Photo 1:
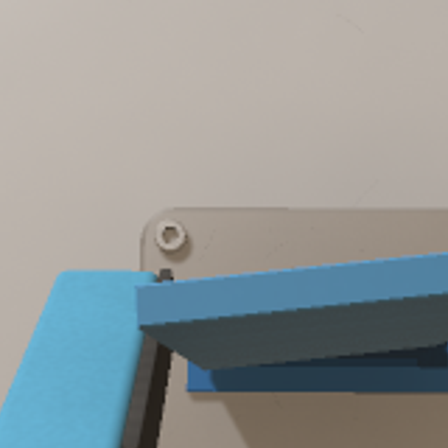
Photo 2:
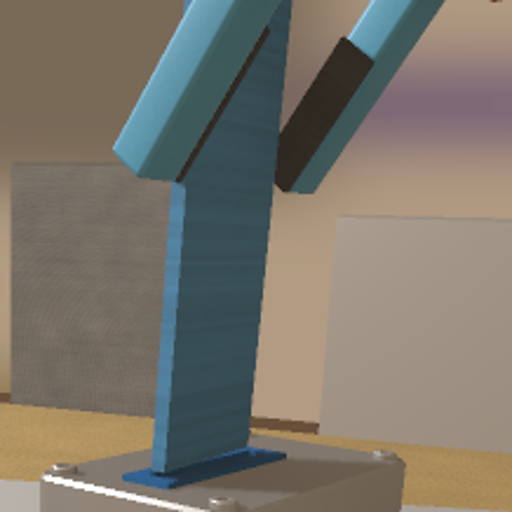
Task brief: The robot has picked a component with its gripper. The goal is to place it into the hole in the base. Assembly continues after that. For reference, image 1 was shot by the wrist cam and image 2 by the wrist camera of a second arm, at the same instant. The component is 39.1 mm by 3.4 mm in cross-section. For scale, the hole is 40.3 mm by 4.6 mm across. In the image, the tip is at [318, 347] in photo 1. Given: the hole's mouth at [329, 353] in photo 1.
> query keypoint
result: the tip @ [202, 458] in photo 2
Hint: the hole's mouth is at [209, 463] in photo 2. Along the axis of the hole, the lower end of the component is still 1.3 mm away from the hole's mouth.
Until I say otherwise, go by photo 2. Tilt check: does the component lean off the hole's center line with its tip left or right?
Left
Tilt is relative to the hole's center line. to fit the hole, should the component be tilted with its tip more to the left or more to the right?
right
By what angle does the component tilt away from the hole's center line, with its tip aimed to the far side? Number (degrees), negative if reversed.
1
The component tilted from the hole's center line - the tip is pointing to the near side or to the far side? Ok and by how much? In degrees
Far side, 1°
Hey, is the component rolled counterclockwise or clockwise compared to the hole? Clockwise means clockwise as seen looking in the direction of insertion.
Counterclockwise
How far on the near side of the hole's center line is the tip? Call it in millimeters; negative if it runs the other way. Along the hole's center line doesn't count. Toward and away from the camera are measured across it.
1
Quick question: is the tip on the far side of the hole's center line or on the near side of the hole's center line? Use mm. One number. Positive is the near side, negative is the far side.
1
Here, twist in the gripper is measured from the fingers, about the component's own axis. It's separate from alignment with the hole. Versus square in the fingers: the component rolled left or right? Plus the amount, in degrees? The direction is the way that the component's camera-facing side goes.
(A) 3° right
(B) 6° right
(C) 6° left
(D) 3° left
B
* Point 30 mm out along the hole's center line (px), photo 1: [341, 334]
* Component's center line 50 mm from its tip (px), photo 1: [339, 325]
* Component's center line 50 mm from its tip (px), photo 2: [222, 231]
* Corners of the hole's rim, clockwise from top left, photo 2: [147, 474], [248, 450], [264, 452], [164, 477]
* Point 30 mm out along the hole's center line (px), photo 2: [216, 331]
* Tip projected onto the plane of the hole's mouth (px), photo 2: [202, 463]
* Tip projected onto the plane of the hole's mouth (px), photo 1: [318, 348]
